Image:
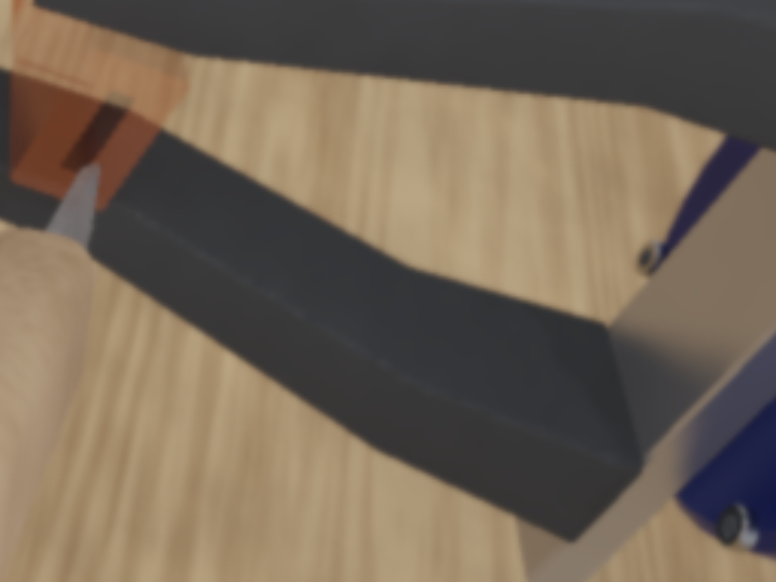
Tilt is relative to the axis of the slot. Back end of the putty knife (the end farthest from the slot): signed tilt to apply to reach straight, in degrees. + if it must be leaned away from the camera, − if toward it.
27°
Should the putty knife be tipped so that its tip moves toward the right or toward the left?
Its tip should move toward the left.
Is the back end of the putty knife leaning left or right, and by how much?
Left, 9°
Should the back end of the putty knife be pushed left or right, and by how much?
Right, 9°
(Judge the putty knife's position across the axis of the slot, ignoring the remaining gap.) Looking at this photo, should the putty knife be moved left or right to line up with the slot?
It should be moved right.
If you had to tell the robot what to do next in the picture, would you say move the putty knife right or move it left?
I'd say move it right.
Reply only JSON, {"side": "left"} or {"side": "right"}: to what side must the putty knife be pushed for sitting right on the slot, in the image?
{"side": "right"}
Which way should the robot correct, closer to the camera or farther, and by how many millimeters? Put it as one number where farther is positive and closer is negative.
-1.8 mm
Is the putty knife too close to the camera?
No.
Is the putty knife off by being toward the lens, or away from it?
Away from the lens, 1.8 mm.
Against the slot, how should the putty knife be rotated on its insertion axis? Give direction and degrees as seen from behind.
Clockwise 21°
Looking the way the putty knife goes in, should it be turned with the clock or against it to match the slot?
With it
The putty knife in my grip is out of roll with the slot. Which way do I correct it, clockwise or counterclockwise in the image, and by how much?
Clockwise, by 21°.
